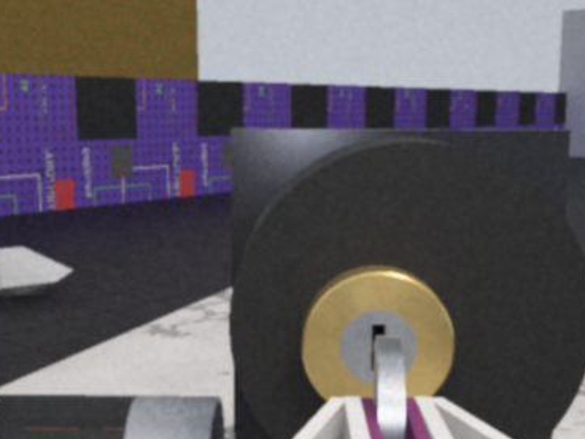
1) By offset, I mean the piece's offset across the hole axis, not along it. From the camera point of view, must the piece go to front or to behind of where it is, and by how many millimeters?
To behind, 1.1 mm

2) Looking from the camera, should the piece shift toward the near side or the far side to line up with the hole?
Far side

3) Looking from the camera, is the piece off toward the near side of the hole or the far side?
Near side

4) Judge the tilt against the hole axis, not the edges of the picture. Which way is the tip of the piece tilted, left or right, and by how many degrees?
Right, 3 degrees

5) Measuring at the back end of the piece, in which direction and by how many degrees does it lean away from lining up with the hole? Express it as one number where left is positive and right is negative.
+3°

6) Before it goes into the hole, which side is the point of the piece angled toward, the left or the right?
It's angled toward the right.

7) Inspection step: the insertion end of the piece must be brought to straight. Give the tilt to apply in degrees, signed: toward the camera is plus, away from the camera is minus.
2°

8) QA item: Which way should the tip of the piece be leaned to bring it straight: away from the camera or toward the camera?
The tip should be leaned 2° toward the camera.
